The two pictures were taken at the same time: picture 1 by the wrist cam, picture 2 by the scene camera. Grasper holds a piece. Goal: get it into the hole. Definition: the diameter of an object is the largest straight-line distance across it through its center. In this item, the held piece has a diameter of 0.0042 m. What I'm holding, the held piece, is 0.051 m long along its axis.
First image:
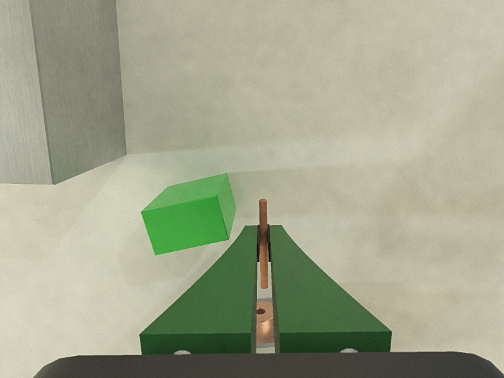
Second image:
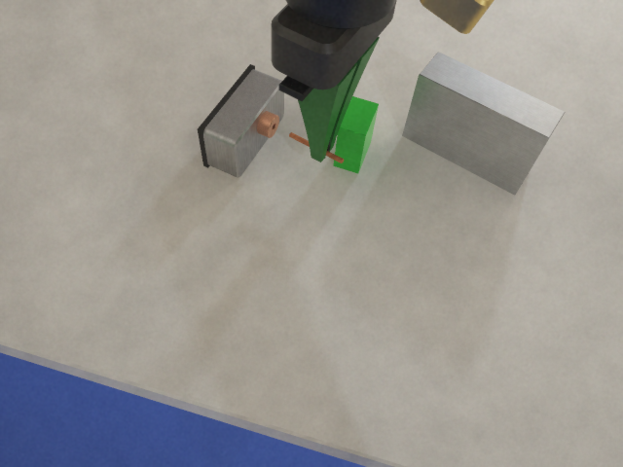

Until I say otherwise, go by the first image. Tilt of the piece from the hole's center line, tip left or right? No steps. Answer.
left

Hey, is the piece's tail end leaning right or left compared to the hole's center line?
right

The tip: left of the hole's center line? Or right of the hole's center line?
right

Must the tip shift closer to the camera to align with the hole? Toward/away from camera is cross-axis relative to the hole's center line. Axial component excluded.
no

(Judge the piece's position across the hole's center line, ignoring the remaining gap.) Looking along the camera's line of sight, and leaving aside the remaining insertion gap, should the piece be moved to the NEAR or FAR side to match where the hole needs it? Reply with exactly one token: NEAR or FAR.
FAR
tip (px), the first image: (264, 287)
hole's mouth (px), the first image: (260, 311)
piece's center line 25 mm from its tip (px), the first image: (263, 245)
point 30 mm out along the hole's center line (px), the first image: (254, 263)
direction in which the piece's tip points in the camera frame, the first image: [0.02, 0.97, 0.24]
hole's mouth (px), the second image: (273, 127)
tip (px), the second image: (289, 134)
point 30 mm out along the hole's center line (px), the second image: (305, 140)
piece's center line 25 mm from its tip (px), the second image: (315, 147)
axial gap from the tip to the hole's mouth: 17.2 mm
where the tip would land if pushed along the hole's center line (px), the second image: (271, 126)
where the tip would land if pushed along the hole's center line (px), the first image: (267, 315)
